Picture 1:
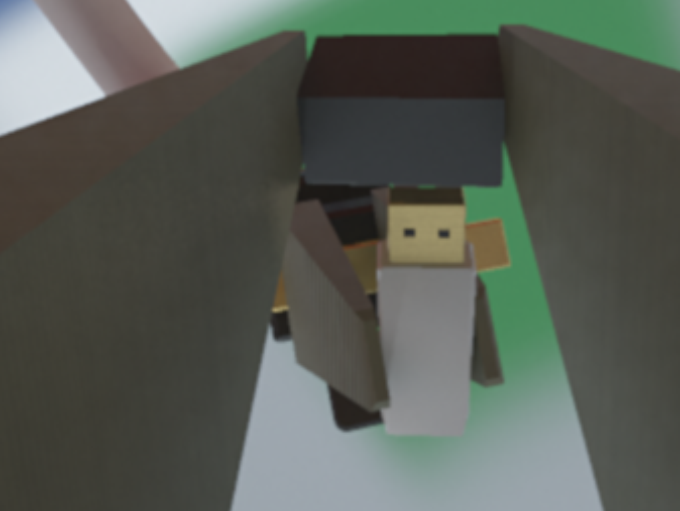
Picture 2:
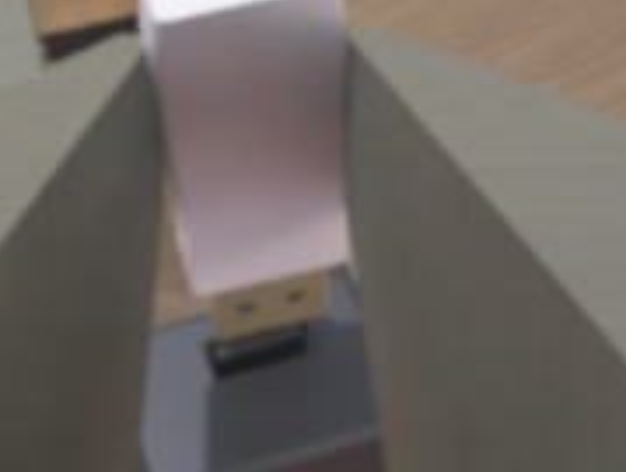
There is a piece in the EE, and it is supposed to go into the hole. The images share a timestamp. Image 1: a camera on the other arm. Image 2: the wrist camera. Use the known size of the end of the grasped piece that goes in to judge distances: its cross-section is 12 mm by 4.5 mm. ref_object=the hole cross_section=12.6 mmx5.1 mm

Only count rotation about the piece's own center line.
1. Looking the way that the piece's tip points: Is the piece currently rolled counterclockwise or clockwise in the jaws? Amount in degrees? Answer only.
counterclockwise, 13°
